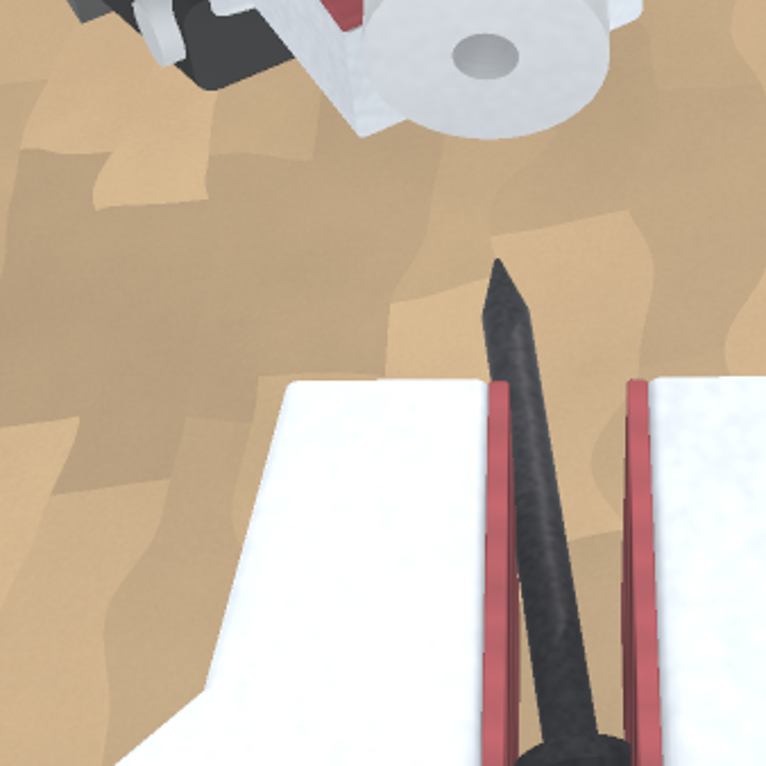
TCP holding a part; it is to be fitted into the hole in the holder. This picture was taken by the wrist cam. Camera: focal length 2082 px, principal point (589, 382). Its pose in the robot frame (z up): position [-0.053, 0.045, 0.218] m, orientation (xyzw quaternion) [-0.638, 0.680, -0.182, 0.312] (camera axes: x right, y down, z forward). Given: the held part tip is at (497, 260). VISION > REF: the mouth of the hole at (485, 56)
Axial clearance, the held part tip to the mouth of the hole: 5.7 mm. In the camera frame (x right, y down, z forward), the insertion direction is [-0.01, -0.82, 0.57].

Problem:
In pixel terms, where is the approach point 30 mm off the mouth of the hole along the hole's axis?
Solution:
(474, 639)
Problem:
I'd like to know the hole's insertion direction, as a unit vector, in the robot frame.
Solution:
[0.99, 0.00, 0.12]
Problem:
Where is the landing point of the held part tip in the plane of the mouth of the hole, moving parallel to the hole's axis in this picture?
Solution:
(498, 169)
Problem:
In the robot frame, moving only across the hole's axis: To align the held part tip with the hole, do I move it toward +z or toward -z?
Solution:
+z
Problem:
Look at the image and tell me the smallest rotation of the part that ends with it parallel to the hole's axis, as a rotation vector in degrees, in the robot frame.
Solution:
[1, -2, -8]
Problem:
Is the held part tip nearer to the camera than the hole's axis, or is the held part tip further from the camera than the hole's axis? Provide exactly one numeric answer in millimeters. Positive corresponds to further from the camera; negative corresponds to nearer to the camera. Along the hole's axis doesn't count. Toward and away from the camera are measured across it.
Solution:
7.9
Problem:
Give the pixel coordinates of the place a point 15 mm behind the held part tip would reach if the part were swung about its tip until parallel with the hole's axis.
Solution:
(493, 533)
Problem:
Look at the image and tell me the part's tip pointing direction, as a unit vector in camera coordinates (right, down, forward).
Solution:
[-0.14, -0.78, 0.60]
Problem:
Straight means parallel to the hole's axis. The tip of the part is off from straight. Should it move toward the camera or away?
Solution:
toward
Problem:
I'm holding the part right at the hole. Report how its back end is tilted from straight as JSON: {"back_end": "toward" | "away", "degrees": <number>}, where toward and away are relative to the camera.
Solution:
{"back_end": "toward", "degrees": 3}
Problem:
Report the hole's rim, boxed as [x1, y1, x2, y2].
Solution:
[452, 33, 518, 79]
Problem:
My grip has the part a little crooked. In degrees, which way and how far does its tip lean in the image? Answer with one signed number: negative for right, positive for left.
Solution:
7°
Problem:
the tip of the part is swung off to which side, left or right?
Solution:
left
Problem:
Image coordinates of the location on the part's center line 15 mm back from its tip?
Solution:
(537, 520)
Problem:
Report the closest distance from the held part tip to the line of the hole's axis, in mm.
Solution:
8.0
